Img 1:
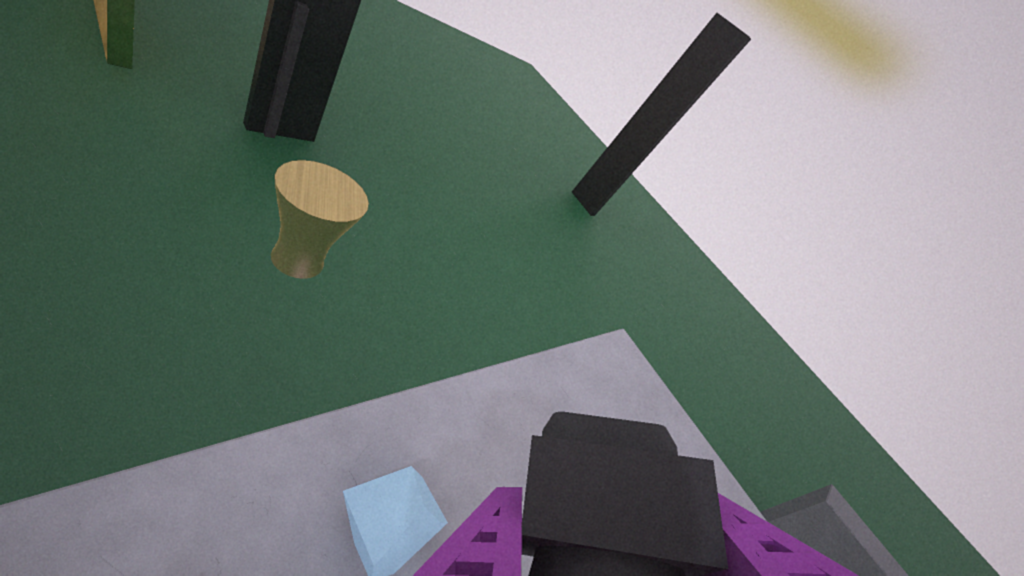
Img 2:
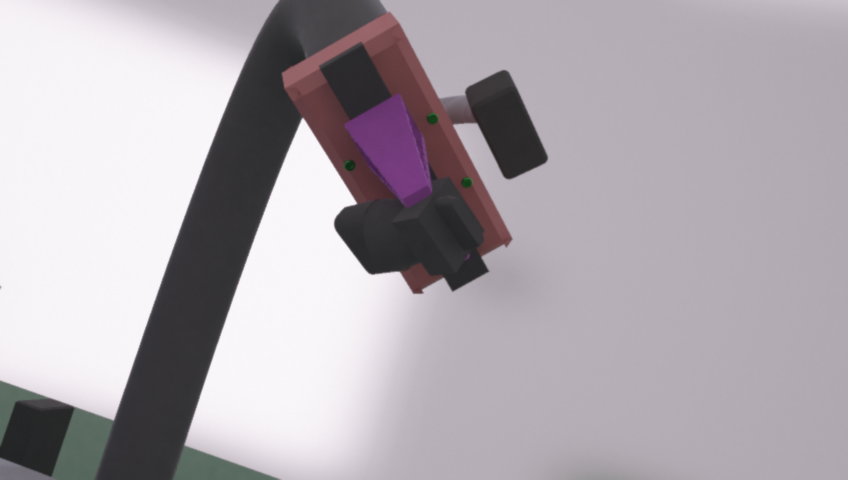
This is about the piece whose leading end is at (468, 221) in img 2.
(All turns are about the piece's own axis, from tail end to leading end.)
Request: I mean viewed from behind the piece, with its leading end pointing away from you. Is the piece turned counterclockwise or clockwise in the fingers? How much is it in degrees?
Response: 0°
